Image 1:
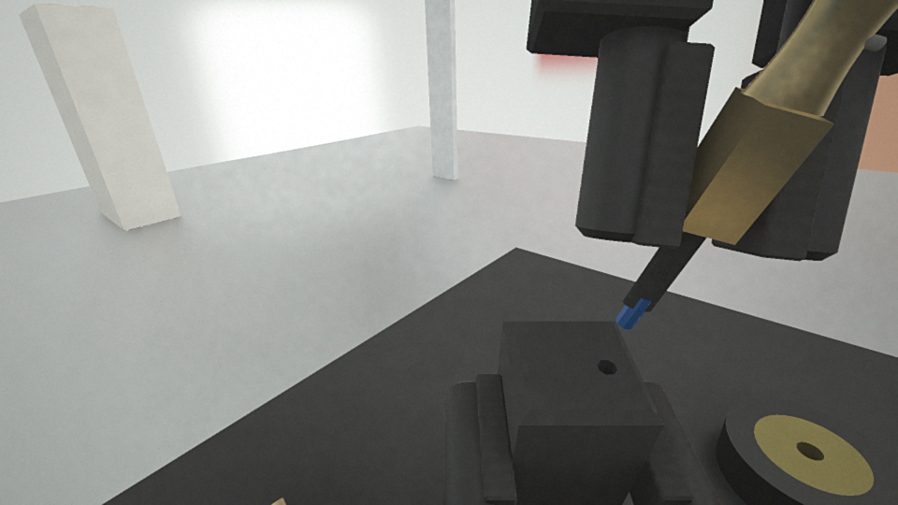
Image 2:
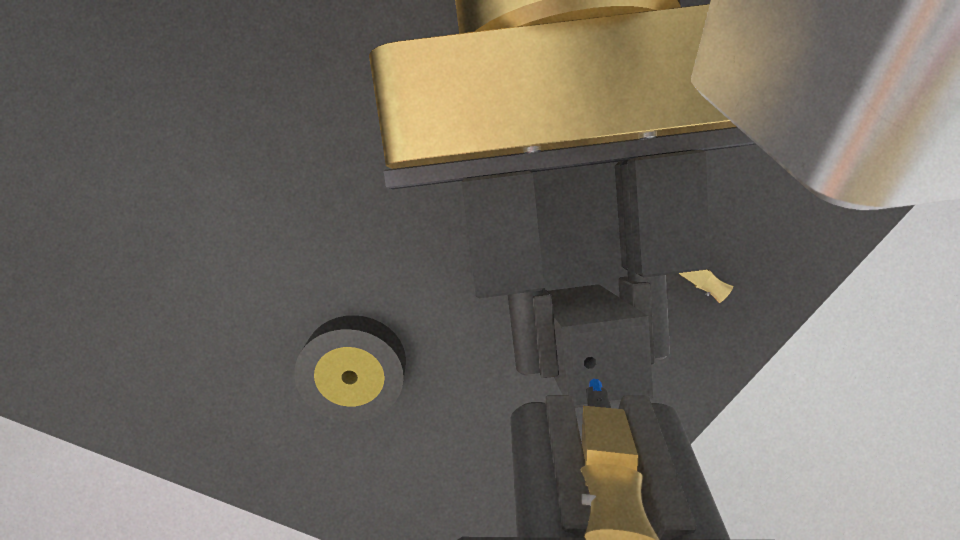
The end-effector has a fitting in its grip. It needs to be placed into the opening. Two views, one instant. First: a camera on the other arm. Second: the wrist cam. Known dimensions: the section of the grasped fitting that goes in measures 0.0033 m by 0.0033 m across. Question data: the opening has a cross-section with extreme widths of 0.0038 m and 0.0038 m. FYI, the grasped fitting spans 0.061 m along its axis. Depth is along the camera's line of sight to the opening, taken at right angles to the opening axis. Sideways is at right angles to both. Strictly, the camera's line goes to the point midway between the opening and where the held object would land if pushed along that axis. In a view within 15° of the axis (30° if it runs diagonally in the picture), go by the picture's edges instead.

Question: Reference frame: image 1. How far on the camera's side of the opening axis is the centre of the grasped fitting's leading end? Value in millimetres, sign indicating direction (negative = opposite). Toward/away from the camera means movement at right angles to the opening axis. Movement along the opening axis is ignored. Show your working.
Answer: Image 1: tip at (624, 323), opening at (607, 367)
Image 2: tip at (595, 384), opening at (590, 362)
Let g be the gap along the axis, d the offset away from image 1's camera, and s the offset to the right in image 1
s ≈ 0.4 mm
In image 1 it looks 9.2 mm out along the axis: 0.69 g + 0.73 d = 9.2
In image 2 it looks -2.5 mm across the axis (right is positive): -0.88 d - 0.48 s = -2.5
Solving: g = 10.6 mm, d = 2.6 mm
=> -2.6
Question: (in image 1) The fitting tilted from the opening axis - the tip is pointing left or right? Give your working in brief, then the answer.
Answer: Tip at (624, 323)
50 mm back along its center line: (819, 52)
If it were straight, that would be at (723, 37)
The difference has a component of 102.7 px right
At about 9.66 px/mm, that's 102.7 / 9.66 = 10.6 mm
Its tail end leans asin(10.6 / 50) = 12° that way, so its tip points left
=> left
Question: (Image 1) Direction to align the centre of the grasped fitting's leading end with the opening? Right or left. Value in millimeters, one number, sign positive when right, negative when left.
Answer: -0.4
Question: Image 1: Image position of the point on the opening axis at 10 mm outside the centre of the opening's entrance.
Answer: (618, 333)
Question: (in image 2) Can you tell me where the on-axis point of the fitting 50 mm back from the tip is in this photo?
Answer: (615, 494)
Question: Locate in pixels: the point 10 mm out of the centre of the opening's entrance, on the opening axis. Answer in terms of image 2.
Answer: (599, 375)
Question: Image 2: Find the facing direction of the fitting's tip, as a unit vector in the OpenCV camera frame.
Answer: [0.19, -0.13, 0.97]
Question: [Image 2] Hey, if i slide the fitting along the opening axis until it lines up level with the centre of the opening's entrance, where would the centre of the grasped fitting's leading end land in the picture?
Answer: (585, 369)
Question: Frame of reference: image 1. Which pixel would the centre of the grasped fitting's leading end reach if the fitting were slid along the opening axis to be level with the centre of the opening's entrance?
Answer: (611, 359)
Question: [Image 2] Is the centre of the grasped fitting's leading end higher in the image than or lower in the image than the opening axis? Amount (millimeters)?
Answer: lower, 2.2 mm
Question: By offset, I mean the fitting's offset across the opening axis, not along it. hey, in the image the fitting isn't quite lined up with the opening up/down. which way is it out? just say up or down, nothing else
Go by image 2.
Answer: down
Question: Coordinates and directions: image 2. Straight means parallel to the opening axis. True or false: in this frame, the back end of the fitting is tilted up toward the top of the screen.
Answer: True
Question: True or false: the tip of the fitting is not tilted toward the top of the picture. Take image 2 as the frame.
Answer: True
